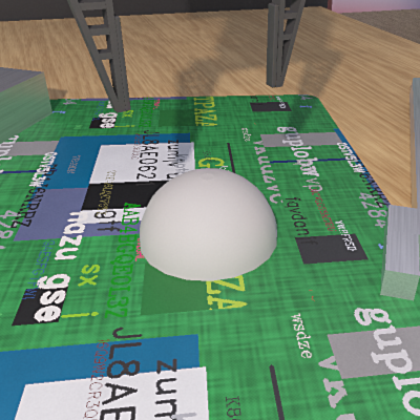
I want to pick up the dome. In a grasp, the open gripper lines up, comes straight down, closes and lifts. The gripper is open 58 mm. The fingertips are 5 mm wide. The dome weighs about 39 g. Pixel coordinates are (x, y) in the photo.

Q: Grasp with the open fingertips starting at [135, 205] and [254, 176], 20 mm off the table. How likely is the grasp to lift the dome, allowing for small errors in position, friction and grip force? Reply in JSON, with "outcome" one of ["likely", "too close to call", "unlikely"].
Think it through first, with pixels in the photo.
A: Way in: clear.
The fingers overlap it by 11 mm from their tips.
They meet a corner or a slope.
That's too steep for friction to hold.
Answer: {"outcome": "unlikely"}
